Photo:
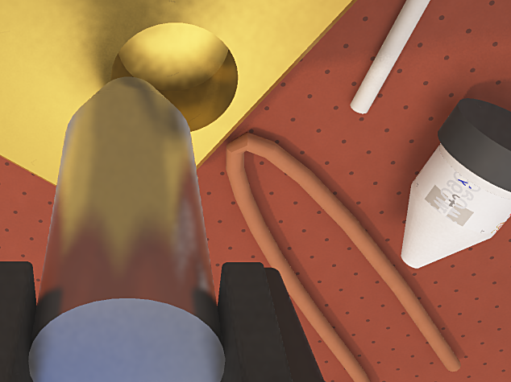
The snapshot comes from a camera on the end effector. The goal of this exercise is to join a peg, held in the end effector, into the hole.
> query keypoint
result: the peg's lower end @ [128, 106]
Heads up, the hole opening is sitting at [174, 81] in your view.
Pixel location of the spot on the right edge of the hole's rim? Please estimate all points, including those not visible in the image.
[237, 83]
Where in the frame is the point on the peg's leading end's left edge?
[95, 105]
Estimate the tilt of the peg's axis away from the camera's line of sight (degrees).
31
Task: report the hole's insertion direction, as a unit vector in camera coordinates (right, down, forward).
[0.04, -0.52, 0.85]
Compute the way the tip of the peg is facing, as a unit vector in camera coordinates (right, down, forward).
[-0.01, -0.52, 0.86]
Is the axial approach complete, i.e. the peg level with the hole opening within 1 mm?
no
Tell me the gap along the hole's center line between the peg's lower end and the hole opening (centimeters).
0.68
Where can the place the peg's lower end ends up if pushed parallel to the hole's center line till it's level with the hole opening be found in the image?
[129, 92]
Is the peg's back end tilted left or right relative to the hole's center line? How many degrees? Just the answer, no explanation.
2 degrees right
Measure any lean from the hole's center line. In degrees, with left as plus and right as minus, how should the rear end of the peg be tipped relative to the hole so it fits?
+2°
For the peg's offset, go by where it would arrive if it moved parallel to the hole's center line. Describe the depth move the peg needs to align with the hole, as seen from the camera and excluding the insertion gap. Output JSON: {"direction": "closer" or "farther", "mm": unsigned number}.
{"direction": "closer", "mm": 3.5}
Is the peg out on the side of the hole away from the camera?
Yes
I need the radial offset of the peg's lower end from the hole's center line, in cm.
1.17
